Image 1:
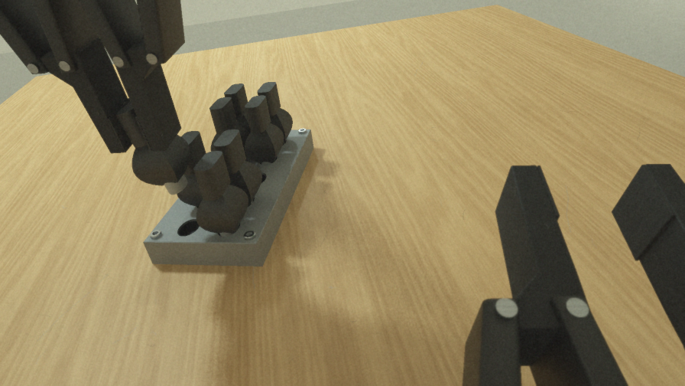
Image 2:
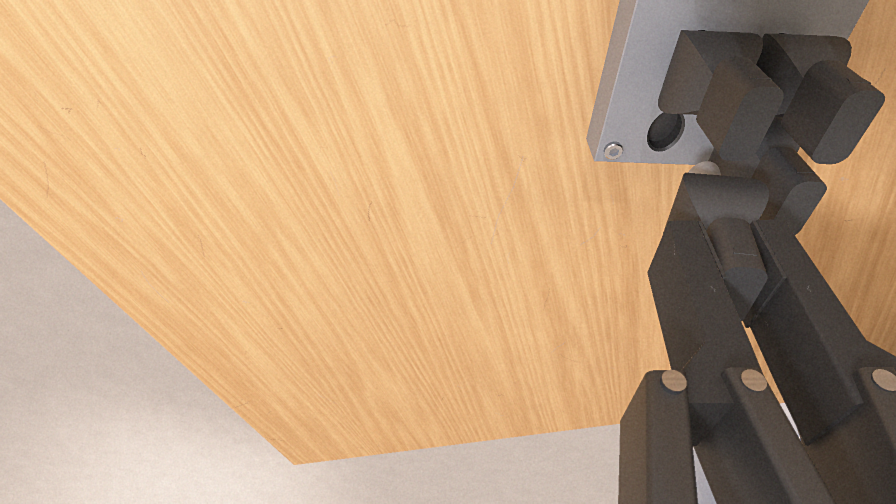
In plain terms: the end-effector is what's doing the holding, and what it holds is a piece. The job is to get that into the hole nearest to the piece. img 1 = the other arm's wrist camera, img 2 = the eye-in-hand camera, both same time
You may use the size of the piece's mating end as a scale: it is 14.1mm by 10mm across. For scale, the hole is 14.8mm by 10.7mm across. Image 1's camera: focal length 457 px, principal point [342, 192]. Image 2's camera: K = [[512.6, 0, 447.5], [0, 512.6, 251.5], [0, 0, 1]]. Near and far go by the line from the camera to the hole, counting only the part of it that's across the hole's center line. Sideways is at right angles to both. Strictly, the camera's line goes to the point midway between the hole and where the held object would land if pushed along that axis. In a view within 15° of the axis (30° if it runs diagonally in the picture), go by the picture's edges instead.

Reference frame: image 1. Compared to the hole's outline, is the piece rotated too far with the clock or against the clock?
against

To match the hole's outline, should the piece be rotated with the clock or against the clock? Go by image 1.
with

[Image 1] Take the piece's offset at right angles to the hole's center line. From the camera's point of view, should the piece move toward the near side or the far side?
Toward the far side.

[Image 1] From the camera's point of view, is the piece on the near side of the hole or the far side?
The near side.

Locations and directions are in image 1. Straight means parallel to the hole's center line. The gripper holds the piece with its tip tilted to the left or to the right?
The tip is tilted to the right.

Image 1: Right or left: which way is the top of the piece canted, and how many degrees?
Left, 9 degrees

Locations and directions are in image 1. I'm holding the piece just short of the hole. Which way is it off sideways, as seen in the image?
Right.

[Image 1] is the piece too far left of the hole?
no

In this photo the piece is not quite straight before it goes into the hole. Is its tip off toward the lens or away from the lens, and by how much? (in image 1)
Toward the lens, 5°

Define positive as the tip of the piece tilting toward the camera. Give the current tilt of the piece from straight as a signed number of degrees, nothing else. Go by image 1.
5
